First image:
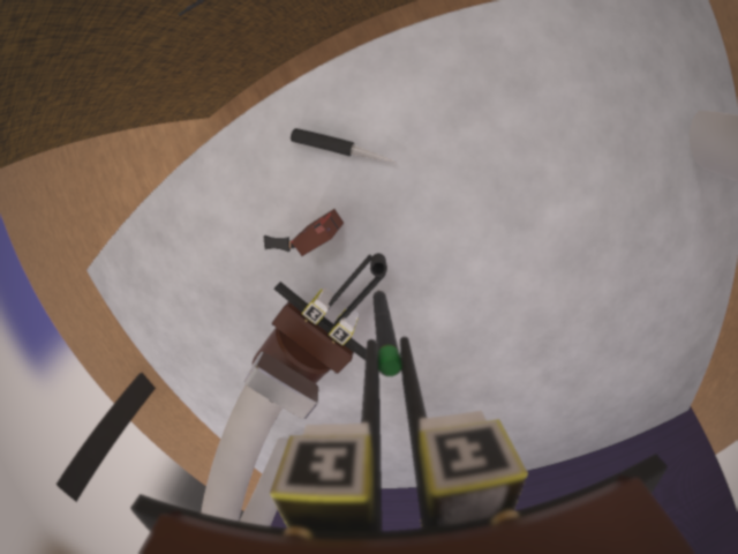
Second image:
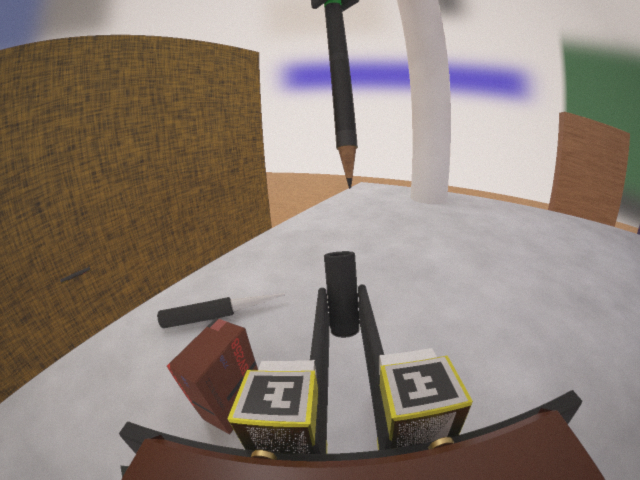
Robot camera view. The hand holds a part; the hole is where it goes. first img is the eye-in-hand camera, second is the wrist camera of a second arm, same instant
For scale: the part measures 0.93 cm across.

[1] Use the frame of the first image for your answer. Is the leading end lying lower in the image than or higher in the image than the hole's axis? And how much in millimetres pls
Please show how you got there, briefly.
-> Leading end at (378, 290), hole at (378, 268)
Gap along the axis ≈ 28.4 mm
Pushed straight in, it lands at (378, 281)
Its miss has a component of 12.9 px down in the image
Scale that way ≈ 1.19 px/mm
Offset = 12.9 / 1.19 = 10.8 mm
Answer: 10.8 mm lower

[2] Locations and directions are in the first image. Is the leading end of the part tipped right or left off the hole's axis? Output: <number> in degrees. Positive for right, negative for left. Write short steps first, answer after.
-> Leading end at (378, 290)
50 mm back along its center line: (381, 312)
If it were straight, that would be at (378, 313)
The difference has a component of 3.0 px right
At about 1.74 px/mm, that's 3.0 / 1.74 = 1.7 mm
Its back end leans asin(1.7 / 50) = 2° that way, so its leading end points left
Answer: -2

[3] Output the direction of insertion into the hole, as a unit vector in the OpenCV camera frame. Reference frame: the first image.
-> [0.00, -0.24, 0.97]

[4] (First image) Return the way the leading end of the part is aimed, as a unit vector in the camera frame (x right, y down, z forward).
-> [-0.03, -0.24, 0.97]

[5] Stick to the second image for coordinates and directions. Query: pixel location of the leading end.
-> (350, 188)

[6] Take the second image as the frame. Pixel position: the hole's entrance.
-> (339, 253)

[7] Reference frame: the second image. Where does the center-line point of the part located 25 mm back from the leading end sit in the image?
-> (345, 132)

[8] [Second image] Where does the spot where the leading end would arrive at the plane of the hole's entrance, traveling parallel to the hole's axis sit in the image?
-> (355, 255)

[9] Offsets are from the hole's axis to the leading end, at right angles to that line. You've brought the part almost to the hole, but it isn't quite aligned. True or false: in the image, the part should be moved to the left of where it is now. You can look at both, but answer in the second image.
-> True

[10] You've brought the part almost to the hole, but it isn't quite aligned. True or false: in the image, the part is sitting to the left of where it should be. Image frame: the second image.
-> False
